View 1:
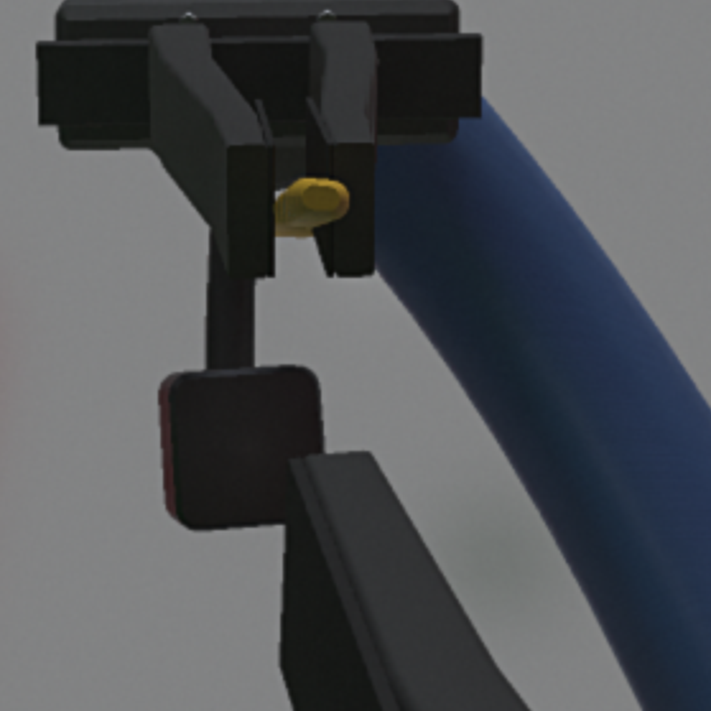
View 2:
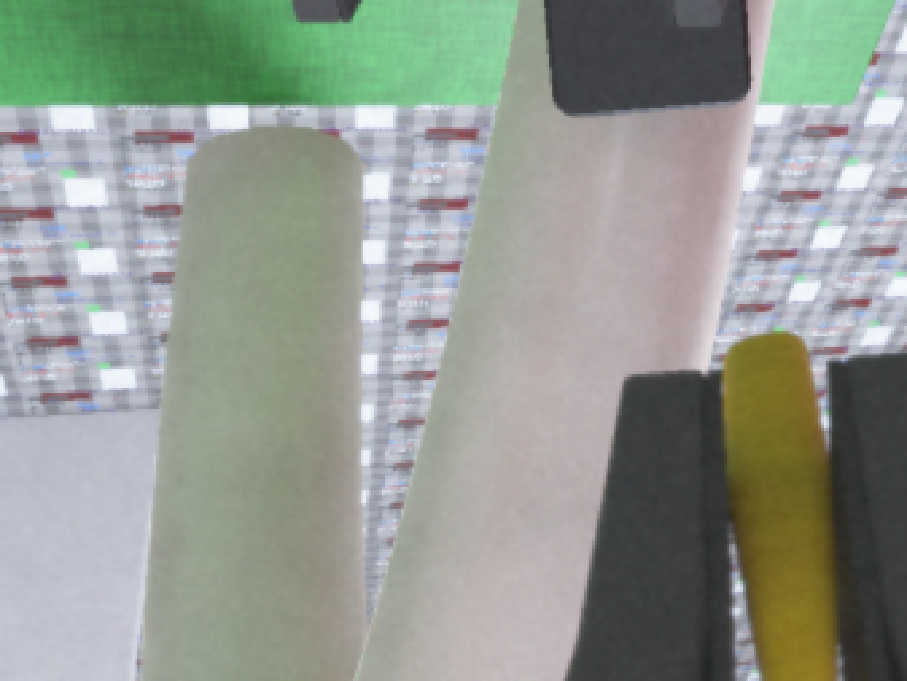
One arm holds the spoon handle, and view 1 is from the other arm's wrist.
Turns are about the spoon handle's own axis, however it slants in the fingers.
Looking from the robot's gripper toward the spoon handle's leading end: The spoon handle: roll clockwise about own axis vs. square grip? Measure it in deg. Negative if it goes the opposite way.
-6.5

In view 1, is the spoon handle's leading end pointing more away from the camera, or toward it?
Toward

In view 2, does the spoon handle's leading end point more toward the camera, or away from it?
Away
